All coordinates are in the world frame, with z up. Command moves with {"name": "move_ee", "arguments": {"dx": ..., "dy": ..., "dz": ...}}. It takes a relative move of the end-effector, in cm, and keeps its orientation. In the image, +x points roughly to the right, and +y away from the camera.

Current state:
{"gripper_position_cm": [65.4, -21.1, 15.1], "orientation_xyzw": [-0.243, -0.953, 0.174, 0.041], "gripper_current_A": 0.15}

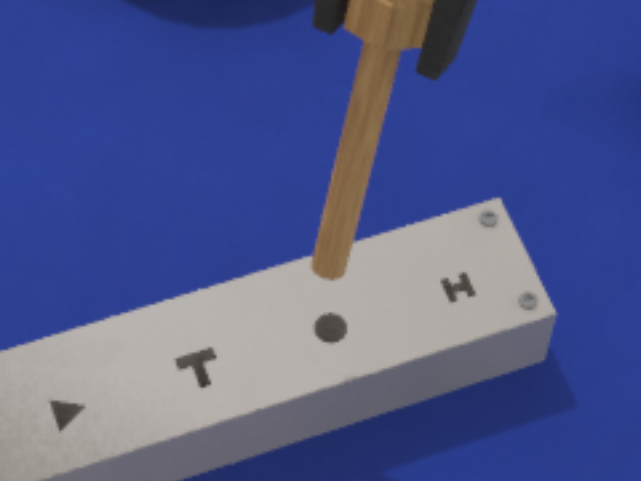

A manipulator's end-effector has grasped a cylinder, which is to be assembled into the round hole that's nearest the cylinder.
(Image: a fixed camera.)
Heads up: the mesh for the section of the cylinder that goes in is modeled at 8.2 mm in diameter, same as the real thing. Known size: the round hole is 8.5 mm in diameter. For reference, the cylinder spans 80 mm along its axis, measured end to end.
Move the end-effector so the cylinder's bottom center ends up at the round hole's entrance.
{"name": "move_ee", "arguments": {"dx": 0.1, "dy": 0.1, "dz": -3.1}}
